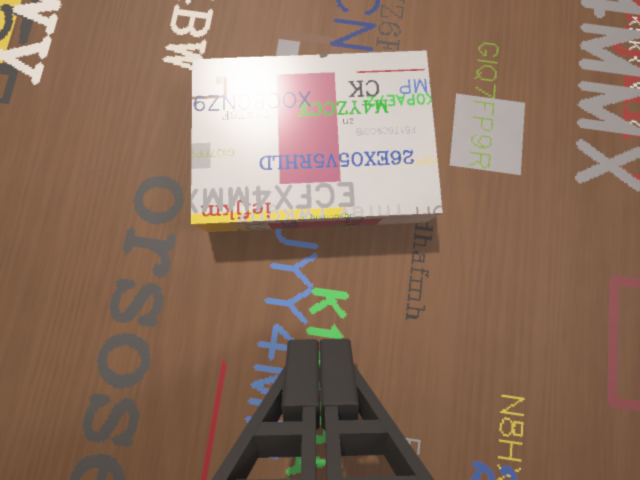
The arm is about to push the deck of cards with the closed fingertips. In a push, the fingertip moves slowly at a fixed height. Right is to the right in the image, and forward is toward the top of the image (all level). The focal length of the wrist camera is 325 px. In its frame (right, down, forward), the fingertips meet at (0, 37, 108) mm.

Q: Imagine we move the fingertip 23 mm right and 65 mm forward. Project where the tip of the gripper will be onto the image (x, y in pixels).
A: (383, 162)

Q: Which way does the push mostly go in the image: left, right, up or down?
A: up

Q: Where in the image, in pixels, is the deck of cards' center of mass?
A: (313, 144)

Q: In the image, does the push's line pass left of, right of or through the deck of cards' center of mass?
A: Right of it

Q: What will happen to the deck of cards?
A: It slides, and turns counterclockwise by about 25° (seen from above).
